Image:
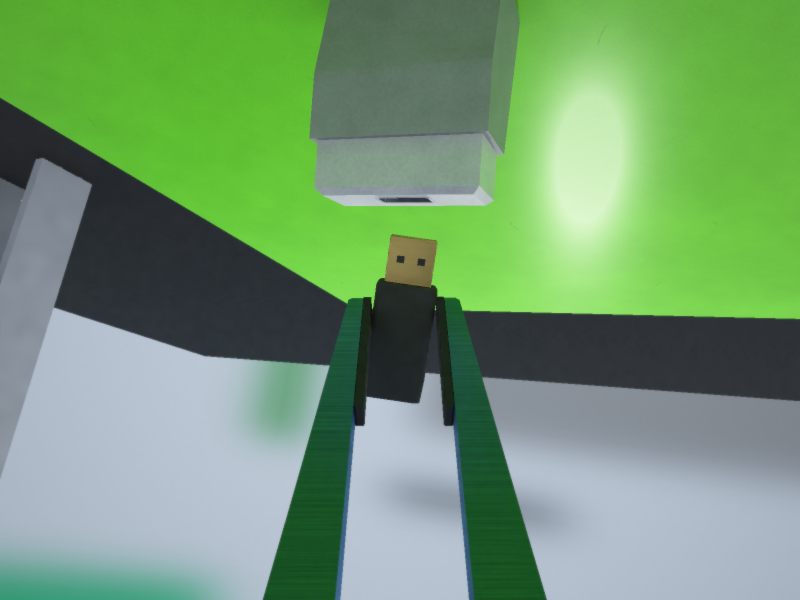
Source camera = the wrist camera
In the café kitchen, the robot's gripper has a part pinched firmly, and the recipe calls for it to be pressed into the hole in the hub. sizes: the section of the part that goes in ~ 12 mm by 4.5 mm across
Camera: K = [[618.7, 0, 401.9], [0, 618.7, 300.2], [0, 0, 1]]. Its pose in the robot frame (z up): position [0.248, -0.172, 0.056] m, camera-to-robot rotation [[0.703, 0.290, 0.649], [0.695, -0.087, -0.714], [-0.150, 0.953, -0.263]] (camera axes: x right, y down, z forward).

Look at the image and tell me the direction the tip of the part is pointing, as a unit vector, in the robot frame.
[-0.30, 0.31, -0.90]
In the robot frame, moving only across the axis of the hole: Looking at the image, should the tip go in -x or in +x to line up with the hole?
-x
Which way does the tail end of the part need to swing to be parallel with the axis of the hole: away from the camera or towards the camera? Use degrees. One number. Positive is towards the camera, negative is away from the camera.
12
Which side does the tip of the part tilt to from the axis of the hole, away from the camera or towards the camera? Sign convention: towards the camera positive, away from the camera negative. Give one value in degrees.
12
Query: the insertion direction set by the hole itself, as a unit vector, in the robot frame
[-0.22, 0.11, -0.97]
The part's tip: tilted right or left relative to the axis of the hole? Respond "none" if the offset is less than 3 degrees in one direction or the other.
right
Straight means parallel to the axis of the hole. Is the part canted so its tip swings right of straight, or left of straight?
Right
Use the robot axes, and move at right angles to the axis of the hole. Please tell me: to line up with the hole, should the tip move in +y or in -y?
+y
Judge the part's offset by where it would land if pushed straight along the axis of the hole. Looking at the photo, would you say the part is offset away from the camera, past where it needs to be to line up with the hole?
Yes
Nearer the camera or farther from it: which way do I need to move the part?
Nearer the camera.
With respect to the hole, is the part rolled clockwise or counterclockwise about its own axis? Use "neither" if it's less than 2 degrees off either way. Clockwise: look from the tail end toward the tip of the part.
clockwise
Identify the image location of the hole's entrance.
[405, 200]
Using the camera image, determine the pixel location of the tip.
[414, 237]
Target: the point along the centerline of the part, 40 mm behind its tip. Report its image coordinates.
[392, 386]
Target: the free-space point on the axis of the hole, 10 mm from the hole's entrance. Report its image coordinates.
[402, 240]
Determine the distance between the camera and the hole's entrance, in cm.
15.3 cm
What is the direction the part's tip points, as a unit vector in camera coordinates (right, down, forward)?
[0.14, -0.97, -0.18]
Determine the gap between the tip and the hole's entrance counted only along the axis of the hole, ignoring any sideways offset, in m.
0.008 m
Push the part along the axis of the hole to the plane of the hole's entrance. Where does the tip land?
[416, 206]
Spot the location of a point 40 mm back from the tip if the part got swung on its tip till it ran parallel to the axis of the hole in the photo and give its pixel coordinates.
[403, 395]
